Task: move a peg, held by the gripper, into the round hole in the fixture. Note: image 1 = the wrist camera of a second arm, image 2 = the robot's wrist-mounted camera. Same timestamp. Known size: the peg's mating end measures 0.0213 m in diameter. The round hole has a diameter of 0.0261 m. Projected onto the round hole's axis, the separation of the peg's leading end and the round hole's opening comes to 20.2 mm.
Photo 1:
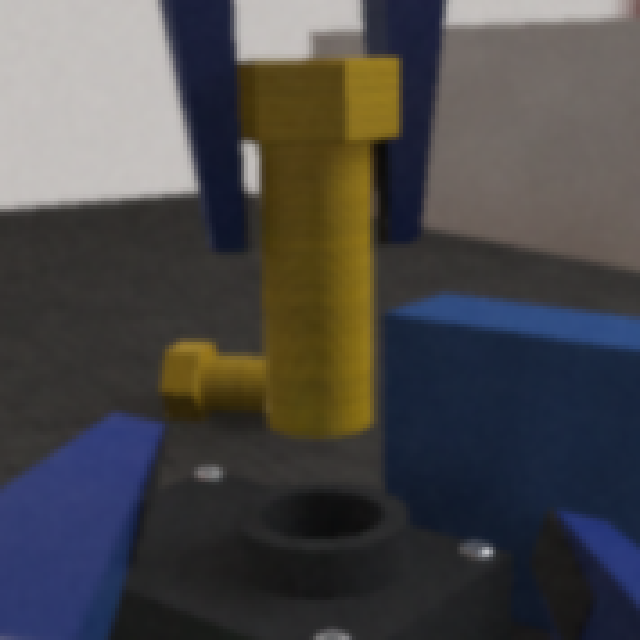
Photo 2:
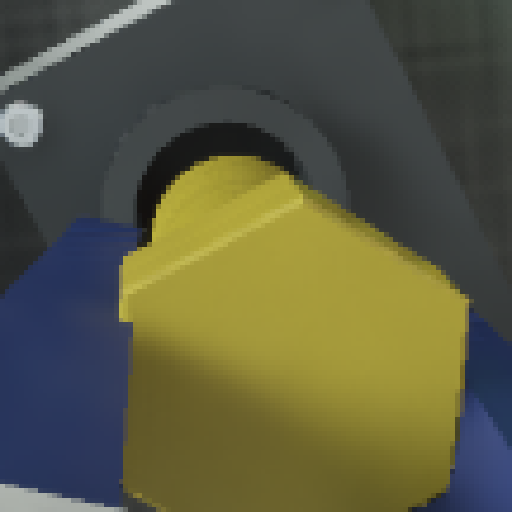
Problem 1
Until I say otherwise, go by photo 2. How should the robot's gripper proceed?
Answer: It's lined up and straight, so slide it straight in.

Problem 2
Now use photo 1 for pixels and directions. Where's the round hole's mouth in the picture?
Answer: (321, 513)

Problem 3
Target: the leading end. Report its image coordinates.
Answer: (319, 421)

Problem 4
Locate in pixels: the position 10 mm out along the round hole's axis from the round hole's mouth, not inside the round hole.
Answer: (320, 468)

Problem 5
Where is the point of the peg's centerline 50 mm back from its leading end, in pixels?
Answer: (314, 170)

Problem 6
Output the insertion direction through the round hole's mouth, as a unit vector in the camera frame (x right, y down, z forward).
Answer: [0.02, 0.96, 0.29]

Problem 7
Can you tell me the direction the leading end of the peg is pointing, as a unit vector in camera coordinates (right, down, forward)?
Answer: [0.02, 0.96, 0.29]

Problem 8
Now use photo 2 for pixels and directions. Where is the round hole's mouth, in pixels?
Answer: (225, 212)

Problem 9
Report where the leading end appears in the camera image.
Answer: (234, 237)

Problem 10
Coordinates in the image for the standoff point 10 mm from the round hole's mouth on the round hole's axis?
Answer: (229, 223)

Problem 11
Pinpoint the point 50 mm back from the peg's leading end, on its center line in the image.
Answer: (269, 332)

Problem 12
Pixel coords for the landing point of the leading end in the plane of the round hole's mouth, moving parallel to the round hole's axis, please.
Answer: (225, 212)

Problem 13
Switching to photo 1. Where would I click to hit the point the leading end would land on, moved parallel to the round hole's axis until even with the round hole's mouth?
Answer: (321, 513)
